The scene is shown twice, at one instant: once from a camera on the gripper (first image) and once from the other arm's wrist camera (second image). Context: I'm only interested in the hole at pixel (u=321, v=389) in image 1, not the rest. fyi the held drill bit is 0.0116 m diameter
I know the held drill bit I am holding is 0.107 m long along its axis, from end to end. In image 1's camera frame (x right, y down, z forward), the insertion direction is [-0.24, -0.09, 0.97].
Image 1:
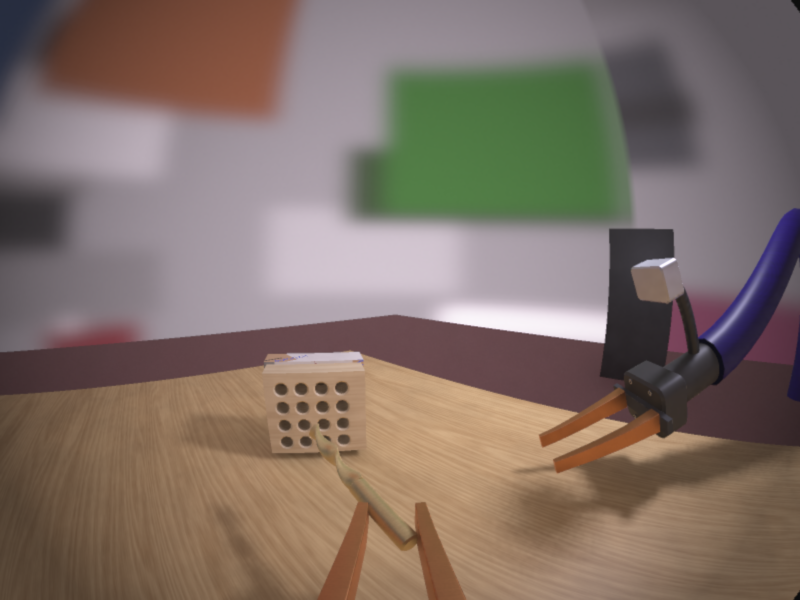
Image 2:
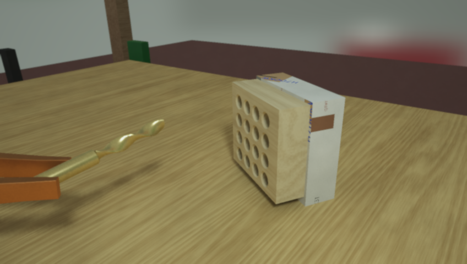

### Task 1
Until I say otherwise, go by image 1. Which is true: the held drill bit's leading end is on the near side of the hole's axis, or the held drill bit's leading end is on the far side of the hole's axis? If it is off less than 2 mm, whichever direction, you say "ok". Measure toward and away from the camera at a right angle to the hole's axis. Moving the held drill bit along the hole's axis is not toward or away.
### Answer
ok

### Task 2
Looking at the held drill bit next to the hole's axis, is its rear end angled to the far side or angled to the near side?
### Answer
Far side

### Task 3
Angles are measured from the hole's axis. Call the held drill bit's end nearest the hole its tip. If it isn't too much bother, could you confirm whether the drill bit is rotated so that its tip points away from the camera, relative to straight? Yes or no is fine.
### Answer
No

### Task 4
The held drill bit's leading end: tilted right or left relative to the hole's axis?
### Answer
Left

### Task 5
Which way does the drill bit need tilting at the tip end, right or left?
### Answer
Right
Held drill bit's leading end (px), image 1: (313, 429)
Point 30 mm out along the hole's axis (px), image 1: (322, 401)
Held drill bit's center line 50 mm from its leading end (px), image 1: (349, 475)
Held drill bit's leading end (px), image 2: (162, 123)
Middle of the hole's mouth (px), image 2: (255, 113)
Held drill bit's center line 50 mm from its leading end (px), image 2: (107, 150)
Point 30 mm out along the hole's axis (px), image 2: (224, 118)
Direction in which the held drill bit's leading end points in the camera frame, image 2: [0.70, -0.41, 0.58]
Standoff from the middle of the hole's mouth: 81.8 mm
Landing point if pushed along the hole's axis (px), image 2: (252, 110)
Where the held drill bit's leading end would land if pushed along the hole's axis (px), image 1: (313, 388)

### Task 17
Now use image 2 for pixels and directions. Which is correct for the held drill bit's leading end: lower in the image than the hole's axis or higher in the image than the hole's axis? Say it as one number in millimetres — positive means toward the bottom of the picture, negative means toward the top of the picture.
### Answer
-3.8

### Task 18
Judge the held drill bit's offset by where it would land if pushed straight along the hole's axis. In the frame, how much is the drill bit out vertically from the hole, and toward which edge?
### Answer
3.8 mm, toward the top edge

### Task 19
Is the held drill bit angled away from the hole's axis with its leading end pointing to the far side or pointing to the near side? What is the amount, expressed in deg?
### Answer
Far side, 18.1 deg

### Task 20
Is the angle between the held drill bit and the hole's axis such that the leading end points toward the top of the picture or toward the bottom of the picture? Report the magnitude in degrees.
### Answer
Up, 15.7 deg

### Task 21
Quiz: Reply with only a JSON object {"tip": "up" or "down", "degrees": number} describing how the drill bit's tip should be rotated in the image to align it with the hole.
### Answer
{"tip": "down", "degrees": 15.7}
